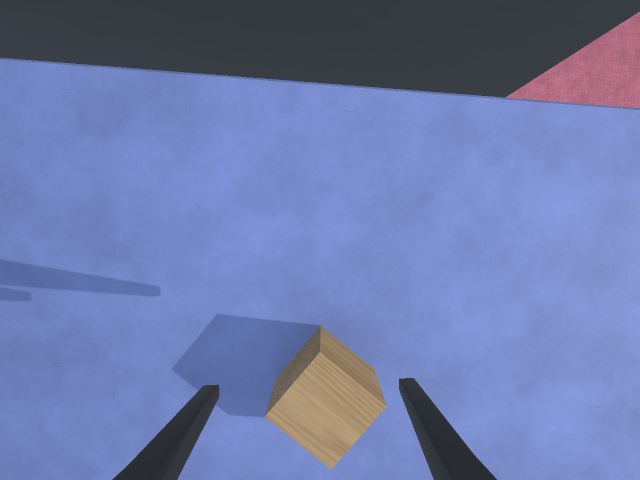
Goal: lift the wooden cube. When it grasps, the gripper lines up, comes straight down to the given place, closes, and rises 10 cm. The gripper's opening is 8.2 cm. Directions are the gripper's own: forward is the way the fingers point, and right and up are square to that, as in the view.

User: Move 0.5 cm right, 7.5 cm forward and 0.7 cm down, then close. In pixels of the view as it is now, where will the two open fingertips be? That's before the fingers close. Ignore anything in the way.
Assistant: (259, 346) and (383, 341)

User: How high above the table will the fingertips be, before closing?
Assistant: 3.2 cm

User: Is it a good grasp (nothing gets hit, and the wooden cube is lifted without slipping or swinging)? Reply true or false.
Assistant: false
